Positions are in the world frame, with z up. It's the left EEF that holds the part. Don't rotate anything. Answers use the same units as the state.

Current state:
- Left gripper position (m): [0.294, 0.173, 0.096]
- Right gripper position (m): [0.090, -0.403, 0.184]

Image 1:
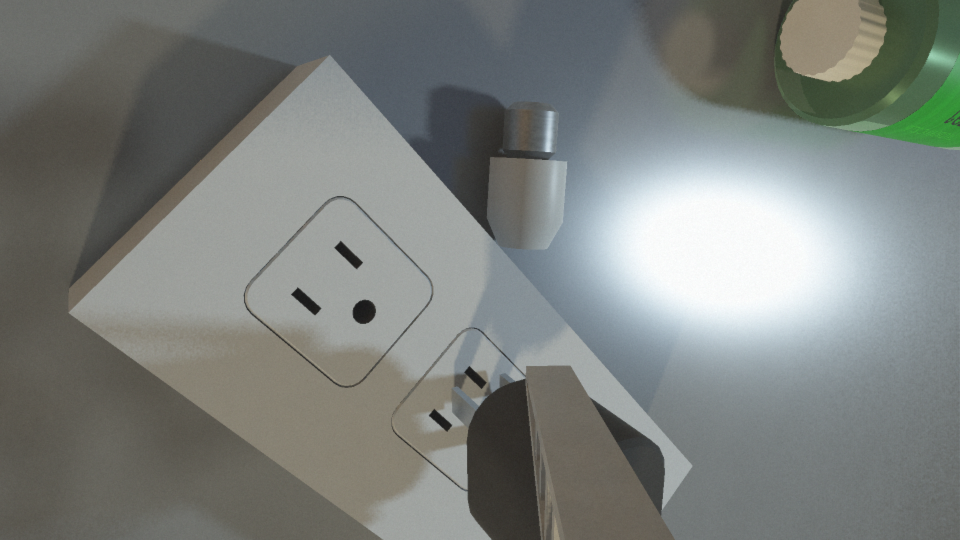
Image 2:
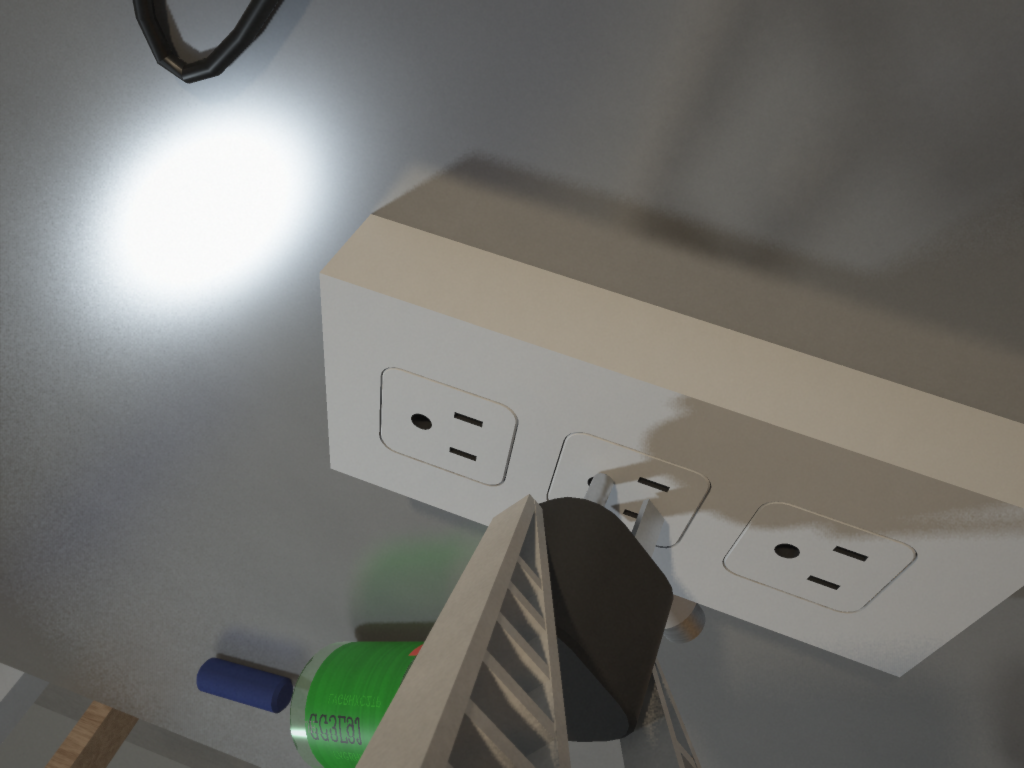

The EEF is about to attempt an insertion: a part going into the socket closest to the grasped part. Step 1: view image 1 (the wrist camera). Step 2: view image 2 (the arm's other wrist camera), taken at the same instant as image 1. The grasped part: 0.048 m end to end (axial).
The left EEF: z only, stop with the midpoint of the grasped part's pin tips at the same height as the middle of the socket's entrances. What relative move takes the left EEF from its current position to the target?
[0.000, 0.000, -0.001]

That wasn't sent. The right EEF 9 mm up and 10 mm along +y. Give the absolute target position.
[0.090, -0.393, 0.193]
